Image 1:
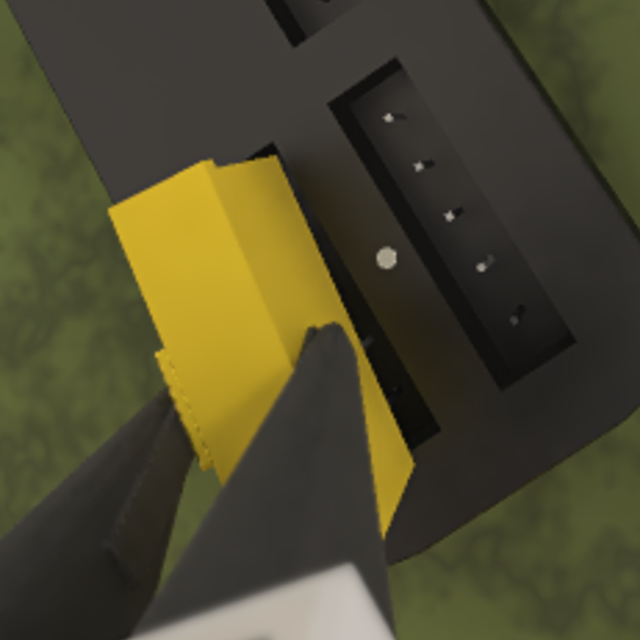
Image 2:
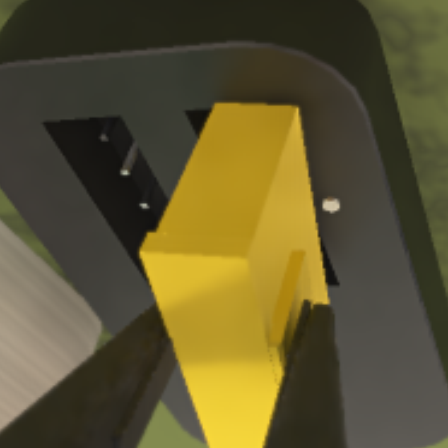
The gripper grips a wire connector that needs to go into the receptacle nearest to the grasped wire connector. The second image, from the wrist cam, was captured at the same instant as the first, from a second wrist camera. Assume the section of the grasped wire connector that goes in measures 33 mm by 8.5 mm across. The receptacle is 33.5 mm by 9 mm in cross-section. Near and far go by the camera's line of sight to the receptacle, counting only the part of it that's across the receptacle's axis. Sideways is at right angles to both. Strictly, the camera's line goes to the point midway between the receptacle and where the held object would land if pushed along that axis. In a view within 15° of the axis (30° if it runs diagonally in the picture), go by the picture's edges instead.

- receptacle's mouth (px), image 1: (318, 304)
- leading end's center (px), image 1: (306, 323)
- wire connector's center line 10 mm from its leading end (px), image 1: (275, 351)
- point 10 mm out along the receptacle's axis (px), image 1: (281, 325)
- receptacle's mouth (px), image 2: (270, 207)
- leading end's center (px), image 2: (278, 209)
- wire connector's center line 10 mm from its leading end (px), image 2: (254, 286)
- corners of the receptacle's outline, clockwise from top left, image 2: (183, 110), (267, 103), (340, 285), (272, 289)
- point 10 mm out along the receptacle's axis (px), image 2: (250, 285)
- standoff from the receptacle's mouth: 1 mm
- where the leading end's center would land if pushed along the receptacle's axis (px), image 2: (280, 201)
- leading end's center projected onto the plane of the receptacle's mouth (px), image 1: (311, 320)
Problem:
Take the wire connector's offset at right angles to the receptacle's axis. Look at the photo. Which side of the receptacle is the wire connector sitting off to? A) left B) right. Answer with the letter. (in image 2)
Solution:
B
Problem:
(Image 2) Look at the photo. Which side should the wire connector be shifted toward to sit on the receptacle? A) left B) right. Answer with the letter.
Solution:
A
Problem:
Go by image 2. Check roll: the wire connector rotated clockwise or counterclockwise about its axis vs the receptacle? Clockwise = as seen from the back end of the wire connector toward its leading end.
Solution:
clockwise
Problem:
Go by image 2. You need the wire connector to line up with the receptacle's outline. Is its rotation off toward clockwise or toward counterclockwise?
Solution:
It's off toward clockwise.
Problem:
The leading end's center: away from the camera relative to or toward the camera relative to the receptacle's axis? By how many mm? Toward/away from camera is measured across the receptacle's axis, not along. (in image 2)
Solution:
2 mm toward
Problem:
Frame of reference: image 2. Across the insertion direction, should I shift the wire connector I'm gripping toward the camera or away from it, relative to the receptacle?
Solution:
I should shift it away from the camera.
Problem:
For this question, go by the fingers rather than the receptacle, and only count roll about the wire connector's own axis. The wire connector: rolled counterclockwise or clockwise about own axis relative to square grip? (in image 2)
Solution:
counterclockwise
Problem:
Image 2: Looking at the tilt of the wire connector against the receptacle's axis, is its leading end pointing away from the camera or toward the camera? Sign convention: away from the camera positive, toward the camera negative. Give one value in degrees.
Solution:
2
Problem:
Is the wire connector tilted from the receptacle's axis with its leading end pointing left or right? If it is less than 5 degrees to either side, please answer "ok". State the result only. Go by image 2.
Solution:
ok
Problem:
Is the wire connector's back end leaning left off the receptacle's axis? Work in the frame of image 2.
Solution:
yes
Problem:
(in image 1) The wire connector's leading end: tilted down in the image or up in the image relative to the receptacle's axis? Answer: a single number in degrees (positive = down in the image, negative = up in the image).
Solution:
-4
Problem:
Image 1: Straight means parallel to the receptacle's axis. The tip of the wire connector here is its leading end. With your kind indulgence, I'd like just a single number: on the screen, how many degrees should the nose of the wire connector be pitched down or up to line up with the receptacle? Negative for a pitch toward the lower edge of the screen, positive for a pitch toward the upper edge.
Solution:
-4°
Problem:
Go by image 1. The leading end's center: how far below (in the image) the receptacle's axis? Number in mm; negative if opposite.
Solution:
1
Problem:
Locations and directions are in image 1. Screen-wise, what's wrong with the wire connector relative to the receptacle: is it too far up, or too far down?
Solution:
It's too far down on the screen.
